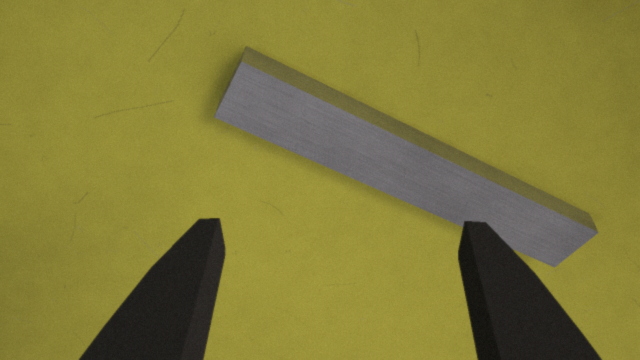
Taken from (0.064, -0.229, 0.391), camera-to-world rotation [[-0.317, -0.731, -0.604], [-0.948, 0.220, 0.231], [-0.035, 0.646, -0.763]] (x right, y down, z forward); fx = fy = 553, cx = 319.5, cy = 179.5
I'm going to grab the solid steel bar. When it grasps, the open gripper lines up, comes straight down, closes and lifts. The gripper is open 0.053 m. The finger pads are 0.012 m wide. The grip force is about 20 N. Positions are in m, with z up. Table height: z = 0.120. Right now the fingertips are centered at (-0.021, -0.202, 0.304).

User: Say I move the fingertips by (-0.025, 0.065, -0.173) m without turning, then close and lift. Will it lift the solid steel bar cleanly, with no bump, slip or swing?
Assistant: No

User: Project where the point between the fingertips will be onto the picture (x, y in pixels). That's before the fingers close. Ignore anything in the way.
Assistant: (237, 50)

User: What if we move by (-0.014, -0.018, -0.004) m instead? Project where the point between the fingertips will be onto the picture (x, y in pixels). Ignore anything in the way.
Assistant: (429, 248)

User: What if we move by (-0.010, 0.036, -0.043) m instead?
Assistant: (240, 178)

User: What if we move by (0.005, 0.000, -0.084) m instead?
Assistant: (338, 43)
